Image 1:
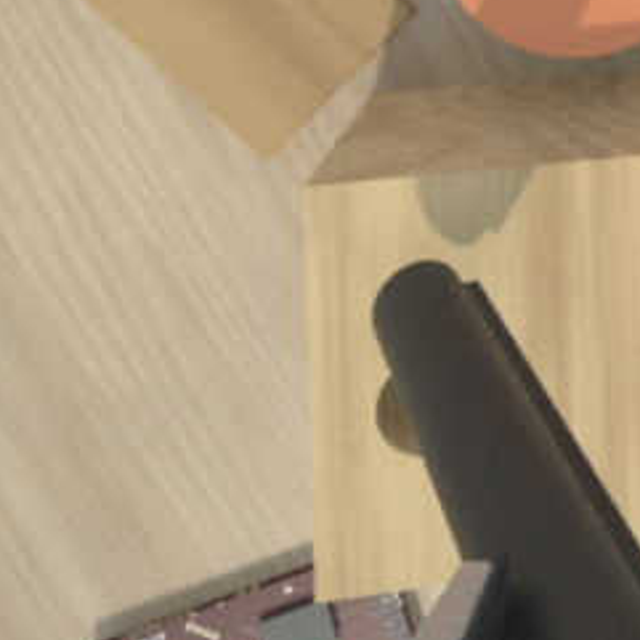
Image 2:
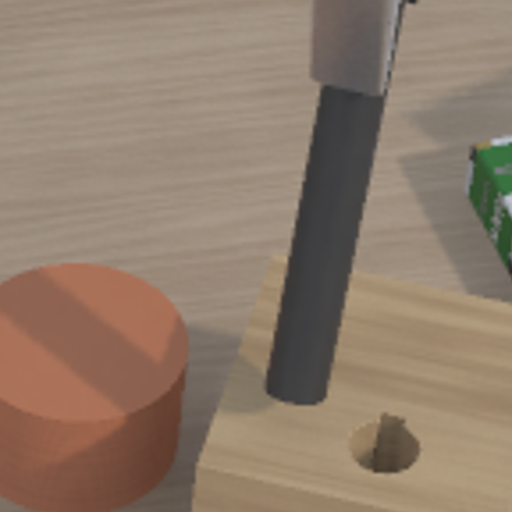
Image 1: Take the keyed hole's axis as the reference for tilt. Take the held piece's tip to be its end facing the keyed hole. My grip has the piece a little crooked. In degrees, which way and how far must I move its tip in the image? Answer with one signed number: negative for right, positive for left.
-20°
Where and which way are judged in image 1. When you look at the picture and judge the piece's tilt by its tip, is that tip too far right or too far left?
The tip is too far left.
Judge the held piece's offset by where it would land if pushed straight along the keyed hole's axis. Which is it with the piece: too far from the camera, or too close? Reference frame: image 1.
Too close to the camera, 16 mm.
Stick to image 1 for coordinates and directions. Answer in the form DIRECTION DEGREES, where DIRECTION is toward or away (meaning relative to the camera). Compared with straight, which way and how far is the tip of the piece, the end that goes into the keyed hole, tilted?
away 8
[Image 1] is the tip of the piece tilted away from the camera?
yes
